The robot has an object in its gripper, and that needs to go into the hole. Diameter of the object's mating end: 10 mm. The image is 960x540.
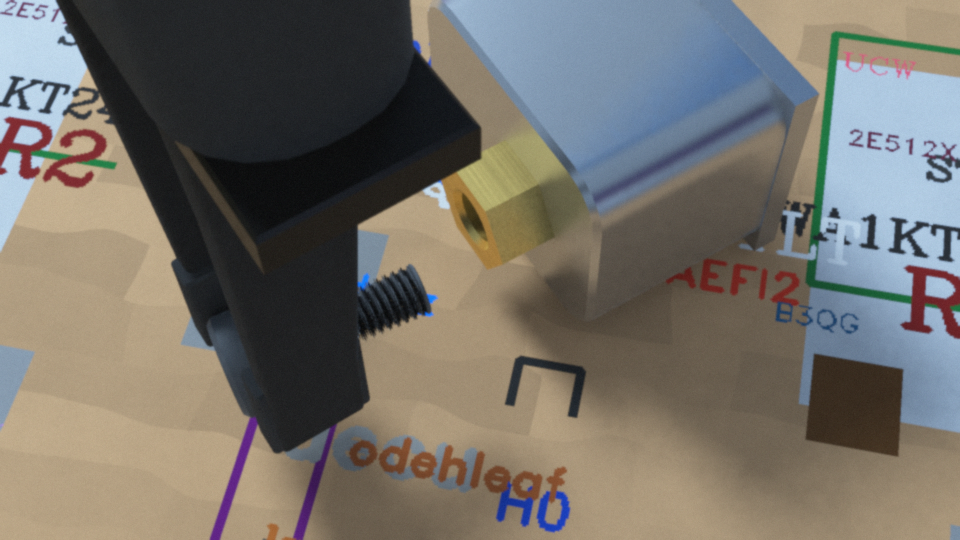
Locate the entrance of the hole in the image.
[470, 219]
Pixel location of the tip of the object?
[421, 288]
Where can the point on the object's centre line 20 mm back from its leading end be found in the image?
[317, 331]
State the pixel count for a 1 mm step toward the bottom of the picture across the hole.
5.3
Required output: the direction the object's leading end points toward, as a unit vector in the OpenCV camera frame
[0.91, -0.38, 0.16]
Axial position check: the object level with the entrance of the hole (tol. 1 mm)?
No
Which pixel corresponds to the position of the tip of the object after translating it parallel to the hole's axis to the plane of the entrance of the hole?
[500, 246]
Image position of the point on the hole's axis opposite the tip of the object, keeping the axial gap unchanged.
[393, 258]
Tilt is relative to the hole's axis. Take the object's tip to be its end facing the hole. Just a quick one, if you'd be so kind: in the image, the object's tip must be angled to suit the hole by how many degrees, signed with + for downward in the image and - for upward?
-5°
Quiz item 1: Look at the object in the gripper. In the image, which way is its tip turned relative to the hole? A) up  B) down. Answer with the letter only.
B
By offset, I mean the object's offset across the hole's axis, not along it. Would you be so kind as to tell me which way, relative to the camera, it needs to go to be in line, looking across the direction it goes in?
Away from the camera
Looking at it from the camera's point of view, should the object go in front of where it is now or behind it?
behind
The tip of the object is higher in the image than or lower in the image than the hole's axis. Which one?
Lower
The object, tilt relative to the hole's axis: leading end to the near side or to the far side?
Near side
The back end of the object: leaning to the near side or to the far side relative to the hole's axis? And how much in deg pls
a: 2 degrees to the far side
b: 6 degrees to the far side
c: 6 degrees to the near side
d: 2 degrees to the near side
b
